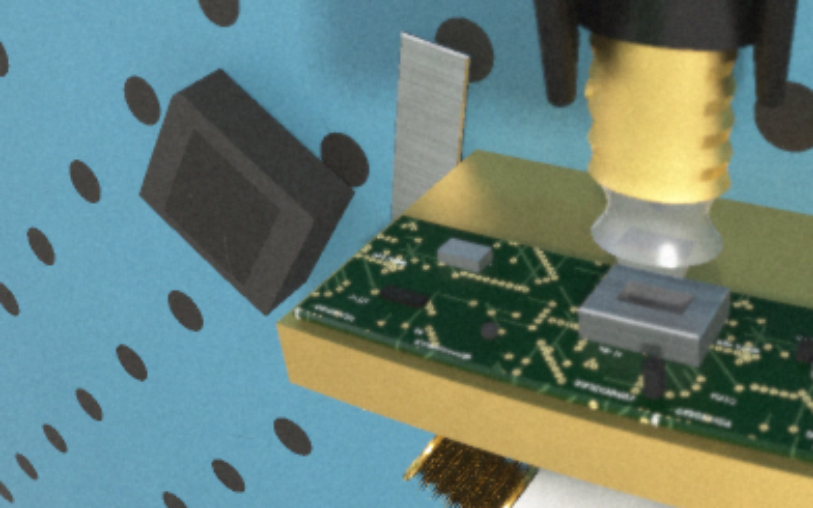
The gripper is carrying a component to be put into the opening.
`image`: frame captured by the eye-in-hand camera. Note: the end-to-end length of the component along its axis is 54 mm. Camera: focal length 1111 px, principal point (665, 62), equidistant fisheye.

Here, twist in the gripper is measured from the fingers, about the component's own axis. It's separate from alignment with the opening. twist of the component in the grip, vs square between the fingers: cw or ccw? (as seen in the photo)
cw
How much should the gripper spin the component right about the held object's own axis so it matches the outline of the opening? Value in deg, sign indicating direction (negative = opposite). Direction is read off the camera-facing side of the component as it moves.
-1
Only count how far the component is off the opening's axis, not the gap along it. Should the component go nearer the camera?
Yes
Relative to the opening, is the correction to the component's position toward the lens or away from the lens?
Toward the lens
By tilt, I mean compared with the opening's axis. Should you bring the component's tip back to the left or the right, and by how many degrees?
The right, 2°
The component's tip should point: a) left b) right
b
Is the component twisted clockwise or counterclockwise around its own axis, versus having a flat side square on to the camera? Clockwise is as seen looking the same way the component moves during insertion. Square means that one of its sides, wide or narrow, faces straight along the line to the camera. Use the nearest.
clockwise
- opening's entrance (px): (655, 297)
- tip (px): (655, 263)
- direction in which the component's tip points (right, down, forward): [-0.03, 0.92, 0.39]
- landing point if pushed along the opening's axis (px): (656, 294)
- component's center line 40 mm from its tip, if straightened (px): (654, 53)
